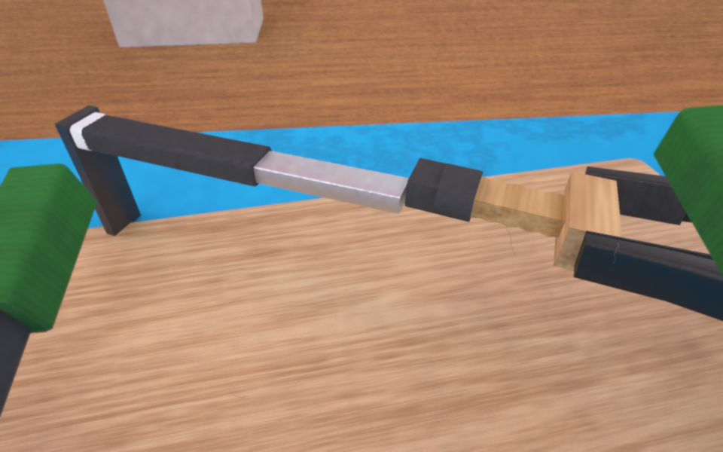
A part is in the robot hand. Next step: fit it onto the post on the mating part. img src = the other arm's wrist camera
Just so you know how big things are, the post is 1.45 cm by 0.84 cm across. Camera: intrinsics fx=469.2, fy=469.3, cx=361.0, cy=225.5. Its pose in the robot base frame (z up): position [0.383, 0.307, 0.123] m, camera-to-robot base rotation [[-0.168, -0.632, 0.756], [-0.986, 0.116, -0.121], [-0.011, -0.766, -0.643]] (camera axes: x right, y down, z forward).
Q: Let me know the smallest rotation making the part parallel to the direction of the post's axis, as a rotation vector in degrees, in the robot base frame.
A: [-2, 1, 0]

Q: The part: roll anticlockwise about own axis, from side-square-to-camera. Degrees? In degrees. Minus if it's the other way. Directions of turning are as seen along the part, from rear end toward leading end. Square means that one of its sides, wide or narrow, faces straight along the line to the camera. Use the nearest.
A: +33.9

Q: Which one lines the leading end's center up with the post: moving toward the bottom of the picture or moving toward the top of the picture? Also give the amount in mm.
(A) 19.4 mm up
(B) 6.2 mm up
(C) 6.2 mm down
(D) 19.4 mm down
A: C

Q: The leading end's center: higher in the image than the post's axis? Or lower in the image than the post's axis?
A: Higher

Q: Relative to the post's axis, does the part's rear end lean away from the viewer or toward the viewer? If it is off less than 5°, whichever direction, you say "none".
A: none

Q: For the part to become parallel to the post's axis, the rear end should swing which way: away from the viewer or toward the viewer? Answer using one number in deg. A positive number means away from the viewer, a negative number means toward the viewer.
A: -1.5

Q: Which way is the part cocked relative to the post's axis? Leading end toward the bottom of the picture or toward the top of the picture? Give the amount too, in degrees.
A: Up, 1.8°

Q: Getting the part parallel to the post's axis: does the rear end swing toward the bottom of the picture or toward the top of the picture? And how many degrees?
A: Up, 1.8°

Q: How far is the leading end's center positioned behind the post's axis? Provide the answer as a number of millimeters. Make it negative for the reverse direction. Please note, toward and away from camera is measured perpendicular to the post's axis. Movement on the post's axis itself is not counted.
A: +1.2

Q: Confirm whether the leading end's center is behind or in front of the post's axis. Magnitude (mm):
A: Behind, 1.2 mm

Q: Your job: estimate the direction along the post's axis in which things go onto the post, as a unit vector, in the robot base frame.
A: [0.50, 0.86, 0.00]
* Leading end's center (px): (412, 181)
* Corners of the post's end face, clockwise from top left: (410, 177), (409, 194), (398, 214), (399, 197)
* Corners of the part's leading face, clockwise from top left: (419, 156), (416, 182), (404, 207), (407, 180)
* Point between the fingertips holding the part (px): (581, 217)
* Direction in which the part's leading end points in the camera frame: [-0.94, -0.25, 0.25]
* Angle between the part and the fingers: 3.9°
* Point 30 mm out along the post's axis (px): (480, 211)
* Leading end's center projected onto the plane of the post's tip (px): (408, 180)
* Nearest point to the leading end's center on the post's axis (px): (408, 196)
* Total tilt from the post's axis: 2.4°
